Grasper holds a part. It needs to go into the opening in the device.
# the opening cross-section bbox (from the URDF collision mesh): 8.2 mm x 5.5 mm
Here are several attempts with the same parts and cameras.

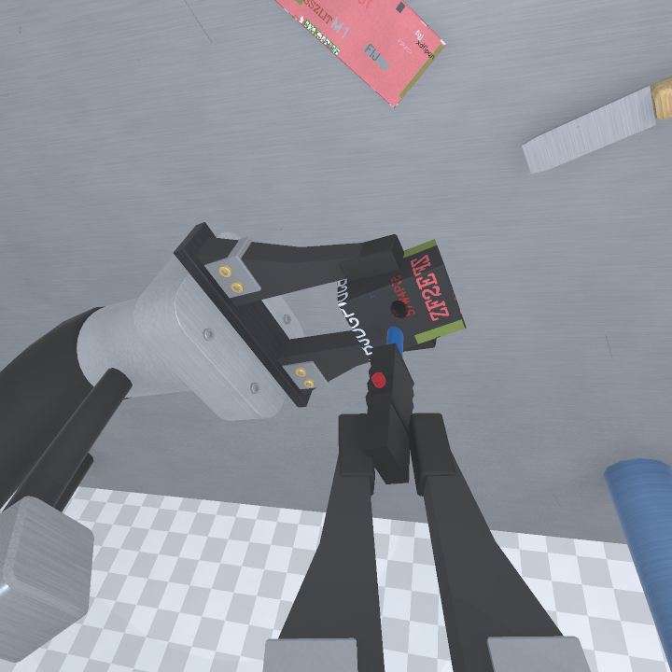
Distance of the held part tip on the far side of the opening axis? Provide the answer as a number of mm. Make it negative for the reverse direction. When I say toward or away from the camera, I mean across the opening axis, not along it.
4.5
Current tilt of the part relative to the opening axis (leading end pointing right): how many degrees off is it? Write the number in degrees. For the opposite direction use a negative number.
9
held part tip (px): (395, 334)
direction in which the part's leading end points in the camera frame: [0.15, -0.69, 0.71]

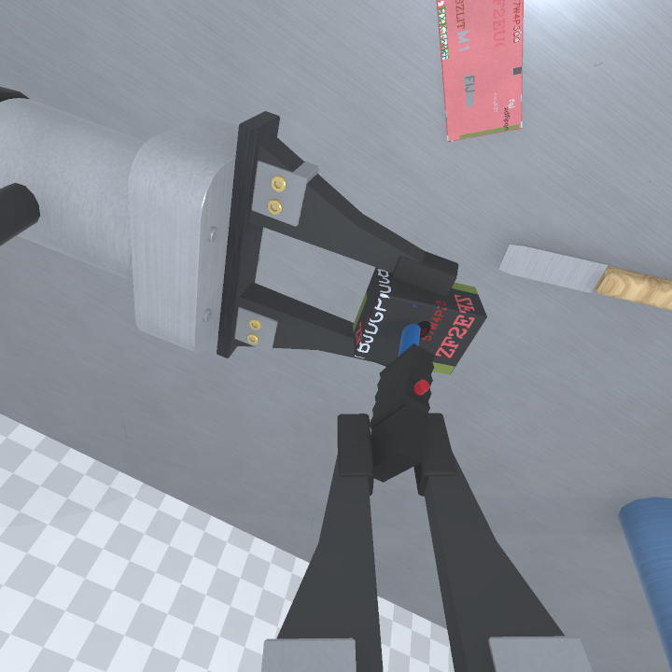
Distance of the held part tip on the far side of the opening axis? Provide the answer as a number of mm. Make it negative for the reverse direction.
-2.7
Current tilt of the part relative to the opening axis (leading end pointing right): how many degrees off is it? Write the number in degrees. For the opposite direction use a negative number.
14
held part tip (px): (411, 330)
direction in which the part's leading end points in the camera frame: [0.22, -0.73, 0.65]

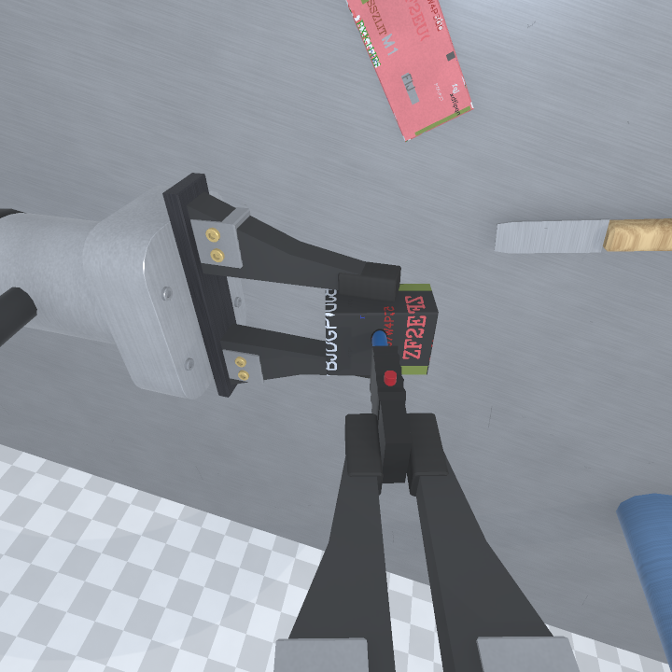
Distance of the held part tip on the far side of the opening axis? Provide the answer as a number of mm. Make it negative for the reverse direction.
0.0
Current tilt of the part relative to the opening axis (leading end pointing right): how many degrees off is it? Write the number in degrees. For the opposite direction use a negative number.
0
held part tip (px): (379, 338)
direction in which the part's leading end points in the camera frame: [-0.01, -0.64, 0.77]

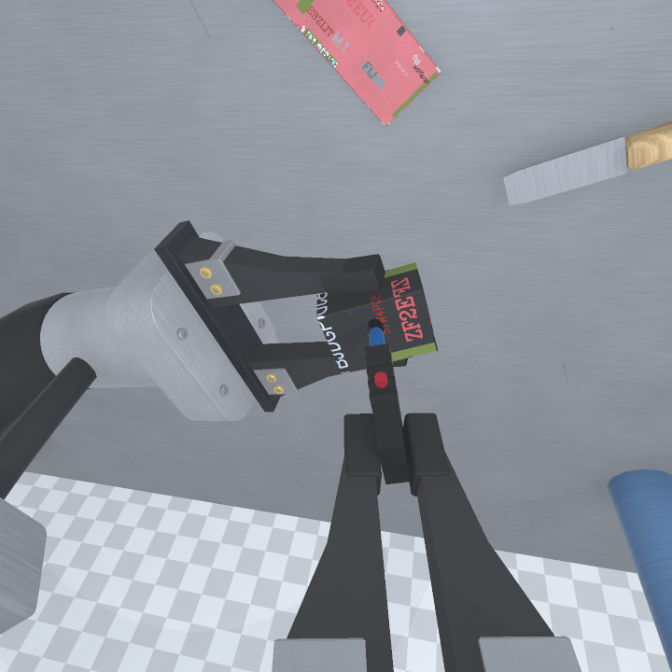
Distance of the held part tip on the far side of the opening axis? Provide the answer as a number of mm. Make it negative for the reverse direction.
-1.5
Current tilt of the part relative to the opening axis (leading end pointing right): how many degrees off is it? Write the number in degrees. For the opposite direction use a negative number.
0
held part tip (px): (376, 334)
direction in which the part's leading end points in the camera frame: [-0.02, -0.68, 0.73]

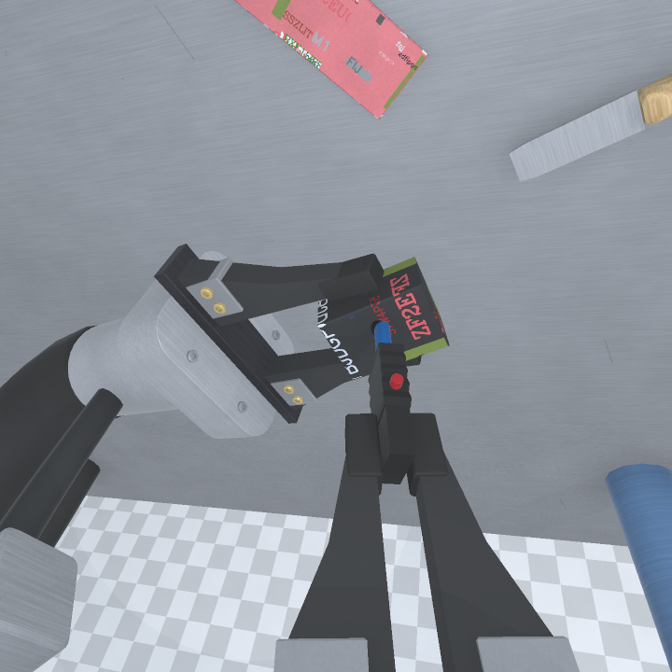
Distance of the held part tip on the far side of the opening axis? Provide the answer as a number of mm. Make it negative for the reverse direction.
-1.5
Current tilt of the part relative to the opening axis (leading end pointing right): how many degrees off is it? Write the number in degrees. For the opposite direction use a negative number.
2
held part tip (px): (382, 328)
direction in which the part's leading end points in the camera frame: [0.00, -0.75, 0.66]
